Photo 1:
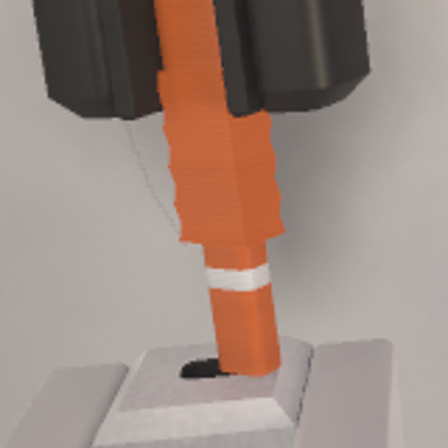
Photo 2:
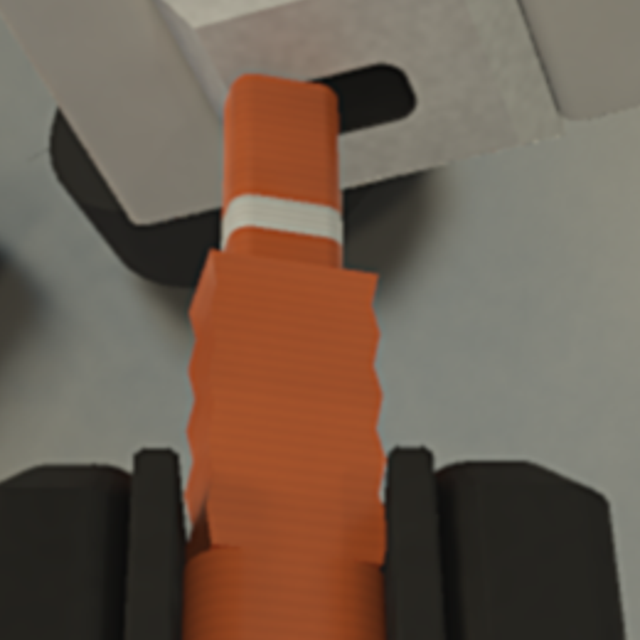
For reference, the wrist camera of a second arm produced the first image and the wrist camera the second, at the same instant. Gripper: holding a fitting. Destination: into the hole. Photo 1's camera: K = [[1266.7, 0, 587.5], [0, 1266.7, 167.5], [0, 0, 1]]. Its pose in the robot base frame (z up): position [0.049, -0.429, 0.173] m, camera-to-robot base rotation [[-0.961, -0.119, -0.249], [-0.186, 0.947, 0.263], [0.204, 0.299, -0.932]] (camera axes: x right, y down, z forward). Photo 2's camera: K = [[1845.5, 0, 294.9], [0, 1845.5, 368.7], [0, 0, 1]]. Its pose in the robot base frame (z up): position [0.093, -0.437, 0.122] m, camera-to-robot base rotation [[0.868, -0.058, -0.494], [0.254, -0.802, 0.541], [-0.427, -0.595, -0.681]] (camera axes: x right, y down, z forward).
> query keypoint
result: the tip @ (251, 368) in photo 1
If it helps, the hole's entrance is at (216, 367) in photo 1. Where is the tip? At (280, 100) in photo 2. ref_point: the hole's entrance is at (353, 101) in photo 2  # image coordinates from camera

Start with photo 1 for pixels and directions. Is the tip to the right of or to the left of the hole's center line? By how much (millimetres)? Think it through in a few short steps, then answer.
Tip at (251, 368), hole at (216, 367)
Gap along the axis ≈ 0.3 mm
Pushed straight in, it lands at (251, 371)
Its miss has a component of 34.6 px right
Scale that way ≈ 11.81 px/mm
Offset = 34.6 / 11.81 = 2.9 mm
Answer: 2.9 mm right
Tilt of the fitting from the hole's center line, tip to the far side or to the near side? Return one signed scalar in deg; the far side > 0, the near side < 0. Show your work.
If it were straight, the fitting would be seen about 66° from end-on
It's seen about 71° from end-on
Its rear end leans 71 - 66 = 5° to the far side, so its tip points to the near side
Answer: -5
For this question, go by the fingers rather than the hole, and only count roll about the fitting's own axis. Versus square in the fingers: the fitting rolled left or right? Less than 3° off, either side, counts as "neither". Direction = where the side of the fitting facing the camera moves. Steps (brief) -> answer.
Across its tip, its midline runs from (238, 374) to (264, 361)
Square in the fingers, that would run from (241, 375) to (260, 361)
So it's rolled about 14° left
Answer: Left
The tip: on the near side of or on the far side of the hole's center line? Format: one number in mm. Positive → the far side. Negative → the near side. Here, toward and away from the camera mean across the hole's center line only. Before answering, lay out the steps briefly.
Photo 1: tip at (251, 368), hole at (216, 367)
Photo 2: tip at (280, 100), hole at (353, 101)
Let g be the gap along the axis, d the offset away from photo 1's camera, and s the offset to the right in photo 1
s ≈ 2.9 mm
In photo 1 it looks -0.6 mm out along the axis: 0.91 g + 0.41 d - 0.01 s = -0.6
In photo 2 it looks -3.6 mm across the axis (right is positive): 0.52 d - 0.85 s = -3.6
Solving: g = 0.4 mm, d = -2.2 mm
Answer: -2.2
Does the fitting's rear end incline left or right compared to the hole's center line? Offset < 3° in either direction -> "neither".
neither
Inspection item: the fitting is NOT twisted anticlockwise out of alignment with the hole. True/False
True
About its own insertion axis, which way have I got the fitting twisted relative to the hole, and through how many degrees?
Clockwise, through 35 degrees.
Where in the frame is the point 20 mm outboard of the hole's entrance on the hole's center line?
(184, 151)
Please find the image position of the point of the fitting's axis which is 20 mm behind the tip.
(220, 145)
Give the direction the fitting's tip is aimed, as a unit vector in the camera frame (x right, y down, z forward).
[0.07, 0.97, 0.21]
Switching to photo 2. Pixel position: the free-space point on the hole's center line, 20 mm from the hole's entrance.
(345, 422)
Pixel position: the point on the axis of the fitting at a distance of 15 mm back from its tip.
(282, 348)
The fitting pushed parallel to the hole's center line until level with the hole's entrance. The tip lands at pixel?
(281, 95)
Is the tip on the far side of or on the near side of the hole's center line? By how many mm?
0.1 mm to the near side
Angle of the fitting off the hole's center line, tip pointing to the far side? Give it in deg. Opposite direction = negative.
-4
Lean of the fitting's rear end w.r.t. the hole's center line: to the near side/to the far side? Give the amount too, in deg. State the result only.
4° to the far side
